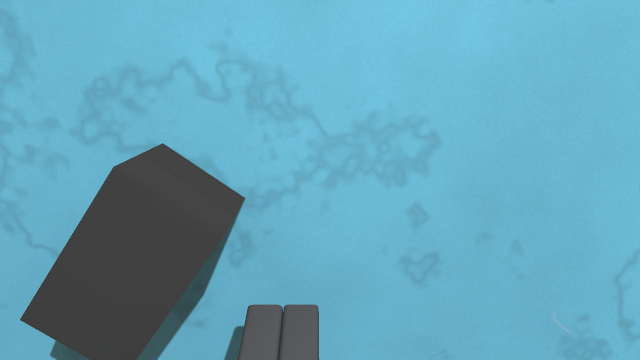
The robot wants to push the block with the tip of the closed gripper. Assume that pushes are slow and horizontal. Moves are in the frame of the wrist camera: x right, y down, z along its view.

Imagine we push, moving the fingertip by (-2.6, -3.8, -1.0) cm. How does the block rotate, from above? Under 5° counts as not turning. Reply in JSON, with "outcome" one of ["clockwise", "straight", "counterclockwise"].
{"outcome": "counterclockwise"}
